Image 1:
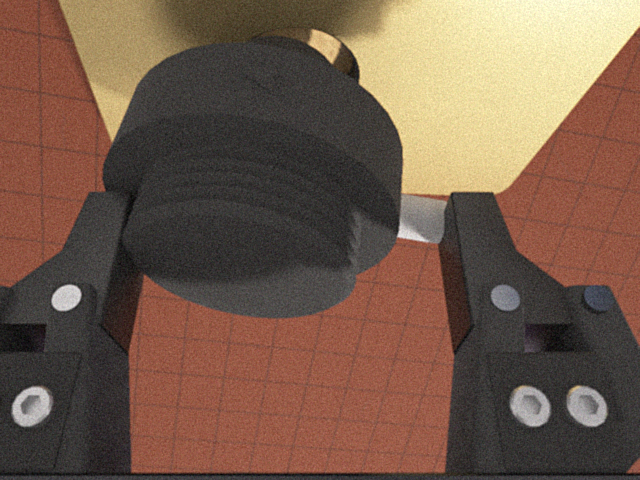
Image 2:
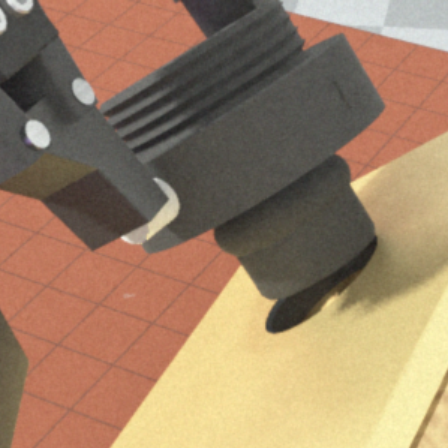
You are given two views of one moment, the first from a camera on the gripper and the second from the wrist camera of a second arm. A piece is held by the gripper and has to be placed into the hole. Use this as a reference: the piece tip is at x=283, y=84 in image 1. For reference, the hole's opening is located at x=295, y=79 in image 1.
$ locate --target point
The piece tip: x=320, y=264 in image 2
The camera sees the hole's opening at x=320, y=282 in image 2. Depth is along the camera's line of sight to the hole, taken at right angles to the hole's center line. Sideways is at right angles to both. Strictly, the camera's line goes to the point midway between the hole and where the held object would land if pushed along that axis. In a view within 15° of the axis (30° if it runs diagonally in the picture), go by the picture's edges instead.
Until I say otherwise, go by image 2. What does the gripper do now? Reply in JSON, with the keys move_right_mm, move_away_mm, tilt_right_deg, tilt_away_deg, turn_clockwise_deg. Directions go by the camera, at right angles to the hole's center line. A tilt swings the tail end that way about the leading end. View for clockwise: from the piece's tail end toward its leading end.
{"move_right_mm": -2.5, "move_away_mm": -1.6, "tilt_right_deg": -9, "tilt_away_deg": -4, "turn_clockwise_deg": 0}
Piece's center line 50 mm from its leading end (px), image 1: x=240, y=271
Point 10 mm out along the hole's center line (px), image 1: x=295, y=112
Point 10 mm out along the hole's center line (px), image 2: x=290, y=247
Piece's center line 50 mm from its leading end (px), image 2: x=188, y=55
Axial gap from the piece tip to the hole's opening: 2 mm
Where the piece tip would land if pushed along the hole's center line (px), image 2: x=328, y=272
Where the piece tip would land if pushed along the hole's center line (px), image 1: x=283, y=76
